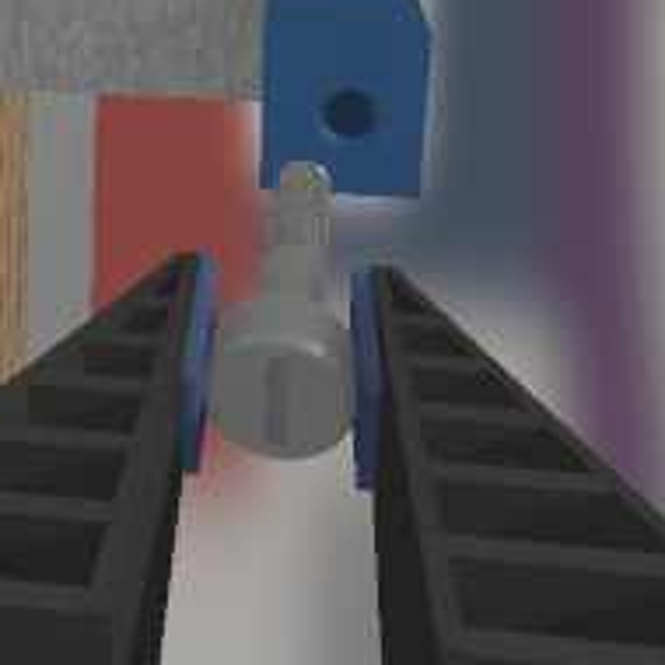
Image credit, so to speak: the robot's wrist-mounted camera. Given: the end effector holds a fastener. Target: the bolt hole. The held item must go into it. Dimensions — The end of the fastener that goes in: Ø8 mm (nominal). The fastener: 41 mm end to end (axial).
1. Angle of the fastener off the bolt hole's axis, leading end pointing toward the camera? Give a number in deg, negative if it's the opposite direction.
-1
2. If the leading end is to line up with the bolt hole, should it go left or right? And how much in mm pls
7.1 mm right
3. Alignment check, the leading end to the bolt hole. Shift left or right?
Right
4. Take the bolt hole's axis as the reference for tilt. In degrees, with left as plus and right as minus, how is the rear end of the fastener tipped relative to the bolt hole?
+3°
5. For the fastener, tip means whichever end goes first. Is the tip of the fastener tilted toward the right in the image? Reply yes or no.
yes
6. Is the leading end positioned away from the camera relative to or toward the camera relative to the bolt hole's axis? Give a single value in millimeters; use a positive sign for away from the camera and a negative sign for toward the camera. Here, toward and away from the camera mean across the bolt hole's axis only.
0.6
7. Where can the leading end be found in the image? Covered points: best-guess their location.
(303, 184)
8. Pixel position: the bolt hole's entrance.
(348, 117)
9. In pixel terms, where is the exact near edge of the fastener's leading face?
(301, 159)
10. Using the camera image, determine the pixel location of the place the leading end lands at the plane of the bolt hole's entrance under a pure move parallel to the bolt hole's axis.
(303, 121)
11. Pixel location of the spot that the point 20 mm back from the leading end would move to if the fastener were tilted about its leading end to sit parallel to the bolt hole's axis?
(302, 272)
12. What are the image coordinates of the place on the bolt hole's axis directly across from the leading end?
(354, 179)
